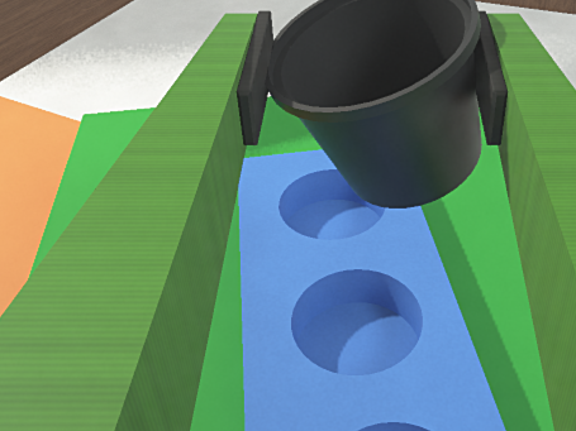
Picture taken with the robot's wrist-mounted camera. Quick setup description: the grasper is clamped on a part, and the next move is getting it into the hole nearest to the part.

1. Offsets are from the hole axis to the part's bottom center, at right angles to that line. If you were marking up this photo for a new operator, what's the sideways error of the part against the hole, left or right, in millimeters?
Right, 11 mm

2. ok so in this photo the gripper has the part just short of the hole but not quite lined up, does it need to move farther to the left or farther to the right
farther to the left

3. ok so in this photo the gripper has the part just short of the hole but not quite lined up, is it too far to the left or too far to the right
too far to the right

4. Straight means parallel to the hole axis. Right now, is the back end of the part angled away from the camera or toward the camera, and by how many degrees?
Toward the camera, 8 degrees

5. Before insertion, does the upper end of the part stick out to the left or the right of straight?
left

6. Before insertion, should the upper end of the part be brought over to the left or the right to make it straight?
right

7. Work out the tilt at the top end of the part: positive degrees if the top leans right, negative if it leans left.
-17°

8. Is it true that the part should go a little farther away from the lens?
Yes

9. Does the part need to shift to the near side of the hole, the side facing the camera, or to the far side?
far

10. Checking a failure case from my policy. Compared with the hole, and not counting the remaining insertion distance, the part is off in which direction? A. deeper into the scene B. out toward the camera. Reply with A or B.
B
